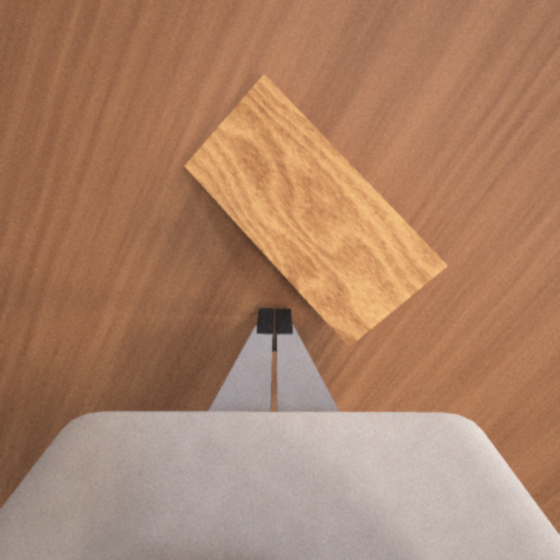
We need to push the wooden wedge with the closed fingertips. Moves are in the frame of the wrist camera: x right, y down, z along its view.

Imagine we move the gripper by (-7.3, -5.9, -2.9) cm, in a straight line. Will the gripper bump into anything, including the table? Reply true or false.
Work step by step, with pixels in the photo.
Path of the gripper's tip: (274, 316) to (103, 185)
Height above the table: 0.9 cm to 1.5 cm
Nothing is in the way.
Answer: false
